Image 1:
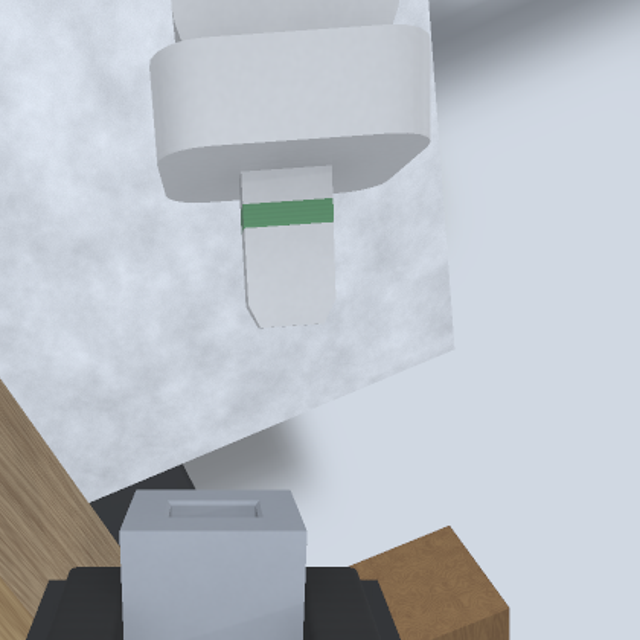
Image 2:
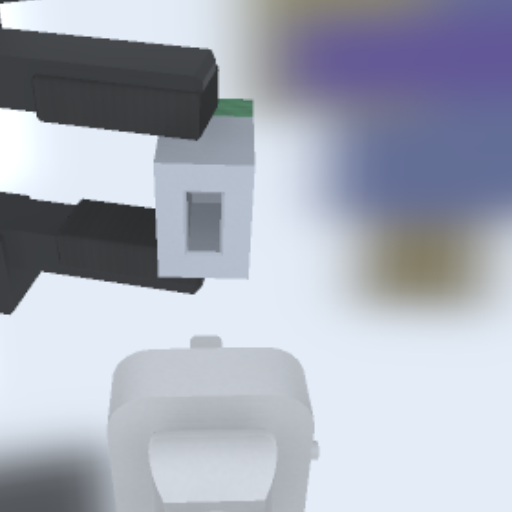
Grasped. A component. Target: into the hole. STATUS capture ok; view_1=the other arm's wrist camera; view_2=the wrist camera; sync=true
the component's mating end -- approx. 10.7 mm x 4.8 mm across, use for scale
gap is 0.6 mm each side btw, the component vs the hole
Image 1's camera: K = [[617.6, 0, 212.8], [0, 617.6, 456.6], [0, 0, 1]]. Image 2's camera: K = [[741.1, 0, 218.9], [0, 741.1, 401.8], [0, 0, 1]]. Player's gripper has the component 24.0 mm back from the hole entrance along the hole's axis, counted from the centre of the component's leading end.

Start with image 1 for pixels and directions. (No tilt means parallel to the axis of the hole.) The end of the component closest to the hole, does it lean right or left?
It leans right.
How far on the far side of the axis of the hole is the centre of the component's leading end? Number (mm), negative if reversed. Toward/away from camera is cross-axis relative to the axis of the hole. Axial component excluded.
1.8
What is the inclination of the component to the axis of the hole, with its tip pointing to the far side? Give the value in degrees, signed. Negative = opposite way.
-3
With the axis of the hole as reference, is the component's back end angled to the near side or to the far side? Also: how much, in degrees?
far side, 3 degrees
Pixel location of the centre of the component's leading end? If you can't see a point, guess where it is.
[290, 326]
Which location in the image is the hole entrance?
[213, 508]
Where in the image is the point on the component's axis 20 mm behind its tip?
[283, 156]
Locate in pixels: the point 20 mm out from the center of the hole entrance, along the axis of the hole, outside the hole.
[213, 358]
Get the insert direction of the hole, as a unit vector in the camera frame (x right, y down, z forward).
[0.00, 0.97, 0.25]
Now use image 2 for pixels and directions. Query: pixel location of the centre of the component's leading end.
[205, 355]
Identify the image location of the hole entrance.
[203, 224]
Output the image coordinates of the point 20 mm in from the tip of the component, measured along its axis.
[209, 439]
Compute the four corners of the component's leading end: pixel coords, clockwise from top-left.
[194, 335], [216, 335], [216, 374], [195, 374]
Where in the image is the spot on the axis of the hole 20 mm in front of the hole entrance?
[199, 291]
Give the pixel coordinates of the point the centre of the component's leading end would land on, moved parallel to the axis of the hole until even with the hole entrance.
[209, 271]
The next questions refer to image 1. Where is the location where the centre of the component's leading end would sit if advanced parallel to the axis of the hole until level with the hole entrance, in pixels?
[285, 505]
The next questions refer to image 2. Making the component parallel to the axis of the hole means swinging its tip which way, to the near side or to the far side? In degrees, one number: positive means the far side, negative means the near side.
-4
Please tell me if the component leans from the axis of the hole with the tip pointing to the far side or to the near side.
far side
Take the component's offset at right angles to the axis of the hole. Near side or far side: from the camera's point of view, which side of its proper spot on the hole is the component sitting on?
Far side
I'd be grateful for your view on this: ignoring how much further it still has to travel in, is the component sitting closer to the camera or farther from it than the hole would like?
farther
